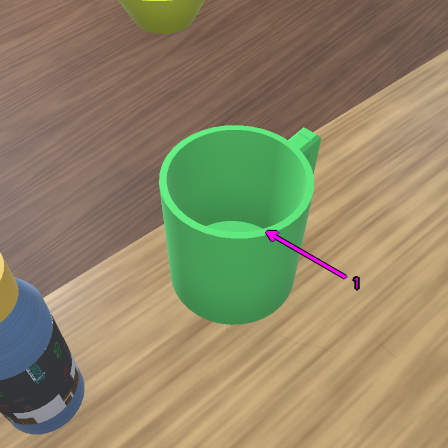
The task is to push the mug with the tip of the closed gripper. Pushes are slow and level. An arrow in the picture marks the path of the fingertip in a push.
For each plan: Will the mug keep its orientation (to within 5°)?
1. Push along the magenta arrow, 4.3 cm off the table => Yes
